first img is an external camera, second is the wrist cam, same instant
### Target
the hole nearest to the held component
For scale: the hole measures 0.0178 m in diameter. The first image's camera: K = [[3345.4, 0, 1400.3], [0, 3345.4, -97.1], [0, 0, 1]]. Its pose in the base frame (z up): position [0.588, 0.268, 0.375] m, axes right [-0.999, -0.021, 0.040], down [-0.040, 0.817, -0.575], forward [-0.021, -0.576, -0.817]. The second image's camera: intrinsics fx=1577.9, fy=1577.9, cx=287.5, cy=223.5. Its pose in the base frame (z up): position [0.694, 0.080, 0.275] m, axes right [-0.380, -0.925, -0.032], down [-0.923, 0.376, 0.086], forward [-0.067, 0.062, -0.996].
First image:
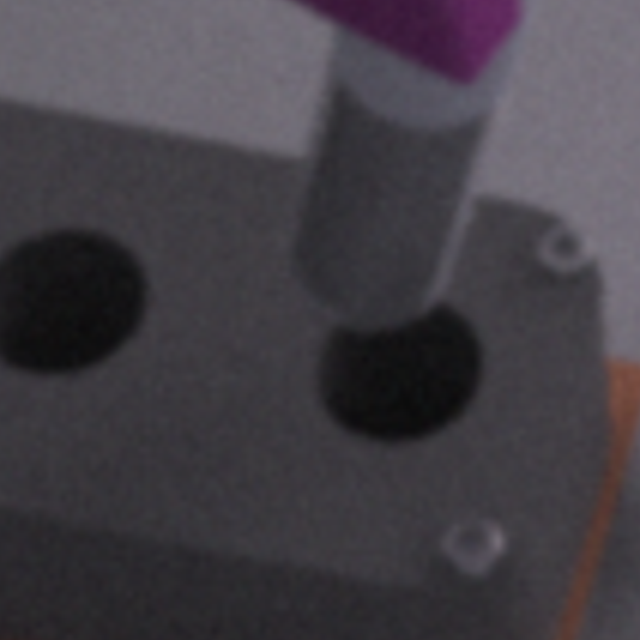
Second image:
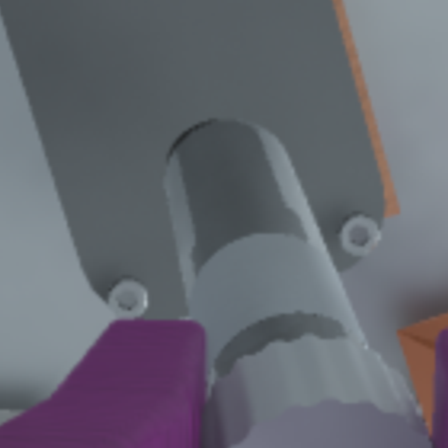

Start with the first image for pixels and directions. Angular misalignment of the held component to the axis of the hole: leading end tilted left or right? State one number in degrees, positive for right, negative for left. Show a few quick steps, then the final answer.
Leading end at [364, 262]
30 mm back along its center line: [407, 114]
If it were straight, that would be at [337, 119]
The difference has a component of 69.5 px right
At about 10.68 px/mm, that's 69.5 / 10.68 = 6.5 mm
Its back end leans asin(6.5 / 30) = 13° that way, so its leading end points left
Answer: -13
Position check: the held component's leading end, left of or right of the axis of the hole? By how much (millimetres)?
left, 1.6 mm
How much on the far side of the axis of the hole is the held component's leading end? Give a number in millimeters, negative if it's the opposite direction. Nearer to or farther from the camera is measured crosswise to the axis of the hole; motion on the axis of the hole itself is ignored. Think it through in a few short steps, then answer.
Leading end at [364, 262], hole at [400, 368]
Gap along the axis ≈ 18.9 mm
Pushed straight in, it lands at [379, 343]
Its miss has a component of 29.1 px farther from the camera
Scale that way ≈ 8.18 px/mm
Offset = 29.1 / 8.18 = 3.6 mm
Answer: +3.6
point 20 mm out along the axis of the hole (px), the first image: [384, 284]
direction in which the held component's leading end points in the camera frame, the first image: [-0.37, 0.57, 0.74]
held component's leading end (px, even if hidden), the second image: [228, 177]
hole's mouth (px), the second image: [222, 178]
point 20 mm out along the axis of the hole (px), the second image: [216, 205]
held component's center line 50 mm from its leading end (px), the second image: [276, 337]
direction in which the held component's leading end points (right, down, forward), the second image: [-0.14, -0.37, 0.92]
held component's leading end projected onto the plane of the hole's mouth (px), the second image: [232, 154]
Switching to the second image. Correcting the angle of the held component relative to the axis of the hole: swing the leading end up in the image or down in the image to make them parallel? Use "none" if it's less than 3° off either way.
down
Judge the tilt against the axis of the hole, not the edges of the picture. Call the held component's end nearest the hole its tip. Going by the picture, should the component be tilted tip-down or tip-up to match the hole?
tip-down
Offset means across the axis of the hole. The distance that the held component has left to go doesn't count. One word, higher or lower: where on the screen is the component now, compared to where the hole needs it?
higher
